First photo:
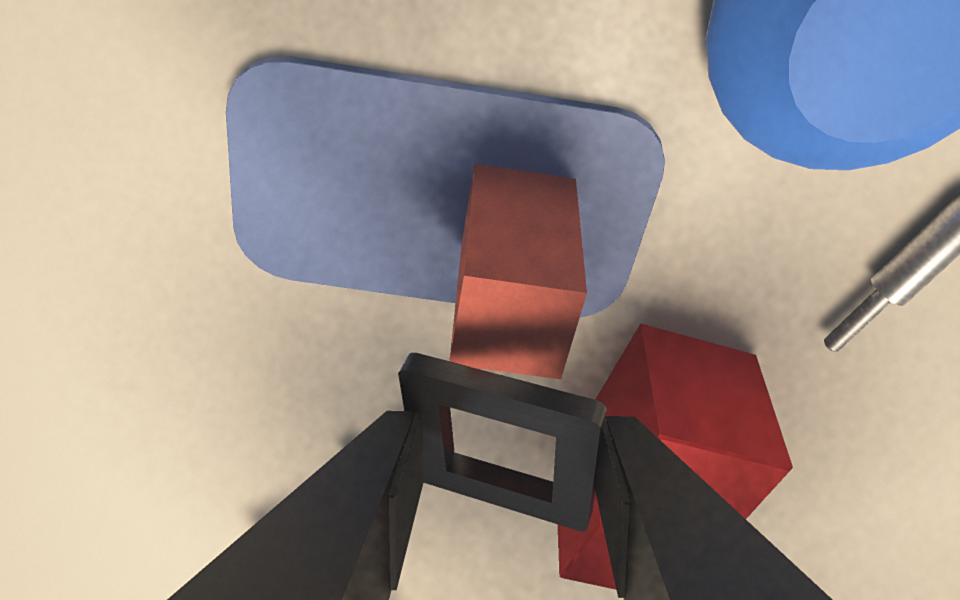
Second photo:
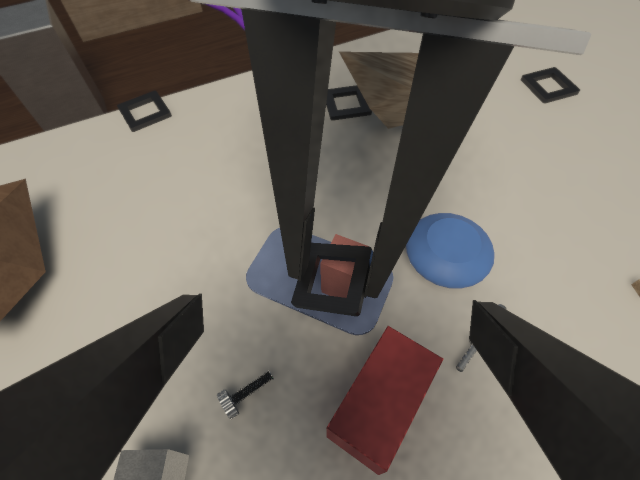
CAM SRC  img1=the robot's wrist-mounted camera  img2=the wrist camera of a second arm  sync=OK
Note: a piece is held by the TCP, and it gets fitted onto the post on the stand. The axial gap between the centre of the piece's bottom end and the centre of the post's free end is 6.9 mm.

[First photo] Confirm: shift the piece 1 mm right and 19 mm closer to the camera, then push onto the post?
No. Swing the piece's tail end 18° right and 6° closer to the camera, pivoting on its leading end. Twist it 9° clockwise, as seen from its tail end. Then make that move, and guide it straight on.

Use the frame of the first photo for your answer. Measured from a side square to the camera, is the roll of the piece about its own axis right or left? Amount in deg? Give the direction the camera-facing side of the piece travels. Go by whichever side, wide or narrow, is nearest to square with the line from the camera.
left, 13°
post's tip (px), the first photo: [515, 330]
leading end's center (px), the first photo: [505, 435]
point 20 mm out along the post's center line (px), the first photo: [513, 419]
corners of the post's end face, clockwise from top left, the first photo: [464, 275], [587, 293], [561, 379], [449, 364]
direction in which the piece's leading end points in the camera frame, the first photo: [0.35, -0.68, 0.65]
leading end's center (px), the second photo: [334, 279]
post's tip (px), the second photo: [345, 254]
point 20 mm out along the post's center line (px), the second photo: [347, 234]
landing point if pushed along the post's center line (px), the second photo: [334, 285]
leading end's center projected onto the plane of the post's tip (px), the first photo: [505, 406]

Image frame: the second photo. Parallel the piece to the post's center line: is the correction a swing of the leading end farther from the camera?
no

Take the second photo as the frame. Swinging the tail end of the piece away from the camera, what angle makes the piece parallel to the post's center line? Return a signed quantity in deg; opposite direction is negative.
+2
